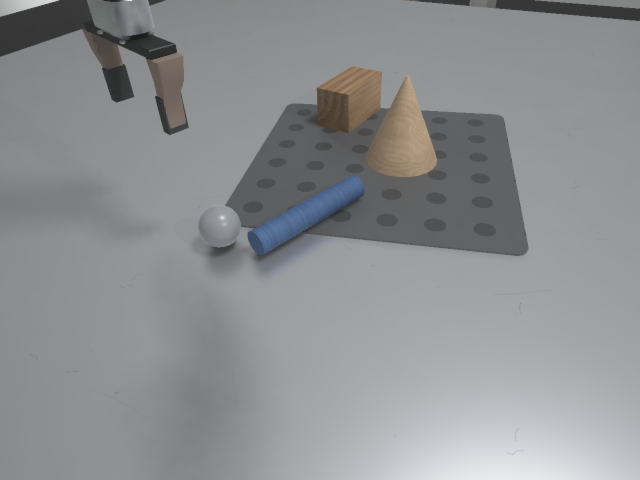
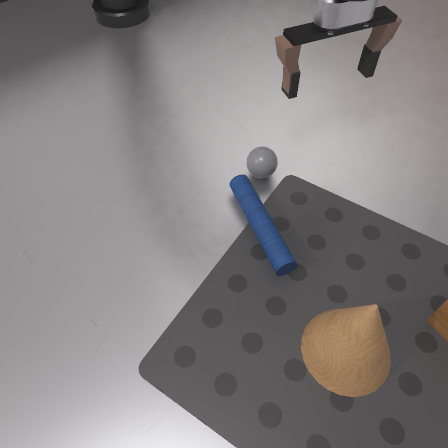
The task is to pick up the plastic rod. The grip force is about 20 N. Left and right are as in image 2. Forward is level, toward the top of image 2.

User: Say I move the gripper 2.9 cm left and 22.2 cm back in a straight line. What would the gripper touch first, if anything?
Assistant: Nothing
